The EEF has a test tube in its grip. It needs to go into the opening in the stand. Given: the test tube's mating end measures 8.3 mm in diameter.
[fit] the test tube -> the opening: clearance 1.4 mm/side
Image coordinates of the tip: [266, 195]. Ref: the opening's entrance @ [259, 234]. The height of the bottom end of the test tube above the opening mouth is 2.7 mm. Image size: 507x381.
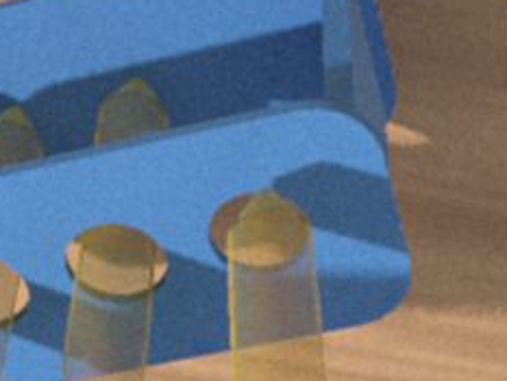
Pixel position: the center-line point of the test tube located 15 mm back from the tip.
[273, 291]
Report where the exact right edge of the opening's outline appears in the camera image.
[311, 236]
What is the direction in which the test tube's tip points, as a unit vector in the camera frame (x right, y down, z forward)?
[-0.05, -0.74, 0.67]
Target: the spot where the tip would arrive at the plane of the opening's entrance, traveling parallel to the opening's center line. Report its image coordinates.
[267, 179]
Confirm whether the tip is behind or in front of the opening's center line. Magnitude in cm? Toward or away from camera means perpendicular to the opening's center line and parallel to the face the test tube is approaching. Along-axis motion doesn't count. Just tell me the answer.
in front, 0.71 cm
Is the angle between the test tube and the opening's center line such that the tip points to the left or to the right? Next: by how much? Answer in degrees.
left, 3°
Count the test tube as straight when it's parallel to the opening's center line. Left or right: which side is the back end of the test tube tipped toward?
Right
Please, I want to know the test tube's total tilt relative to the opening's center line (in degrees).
3°
